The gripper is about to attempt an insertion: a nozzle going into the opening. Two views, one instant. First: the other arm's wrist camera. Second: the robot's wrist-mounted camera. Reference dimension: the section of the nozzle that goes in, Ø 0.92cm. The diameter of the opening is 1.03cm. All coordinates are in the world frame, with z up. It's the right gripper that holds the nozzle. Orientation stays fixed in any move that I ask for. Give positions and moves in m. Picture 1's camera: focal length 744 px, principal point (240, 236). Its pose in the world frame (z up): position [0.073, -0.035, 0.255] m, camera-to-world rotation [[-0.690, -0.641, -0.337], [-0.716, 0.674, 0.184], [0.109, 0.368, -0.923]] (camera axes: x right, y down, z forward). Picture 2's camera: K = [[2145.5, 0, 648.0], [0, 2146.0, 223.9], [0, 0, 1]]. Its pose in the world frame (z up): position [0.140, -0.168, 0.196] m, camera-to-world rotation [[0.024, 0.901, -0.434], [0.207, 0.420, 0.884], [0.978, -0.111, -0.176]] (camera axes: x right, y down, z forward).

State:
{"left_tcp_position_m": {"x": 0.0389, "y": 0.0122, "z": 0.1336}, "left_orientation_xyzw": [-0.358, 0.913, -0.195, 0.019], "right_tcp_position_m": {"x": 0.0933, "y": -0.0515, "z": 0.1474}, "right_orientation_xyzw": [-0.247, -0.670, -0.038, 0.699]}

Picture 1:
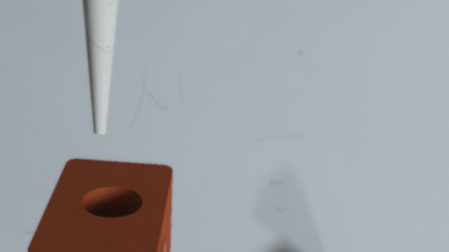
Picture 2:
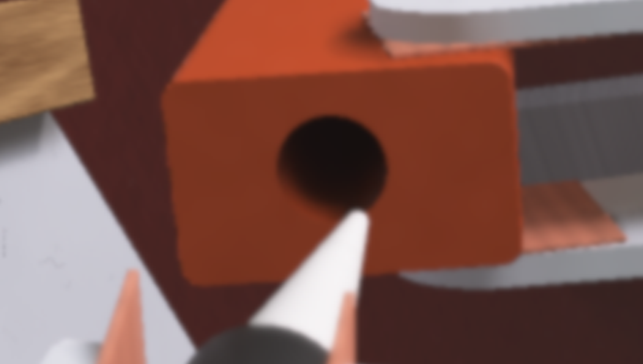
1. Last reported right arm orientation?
[-0.247, -0.670, -0.038, 0.699]
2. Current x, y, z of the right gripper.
{"x": 0.0933, "y": -0.0515, "z": 0.1474}
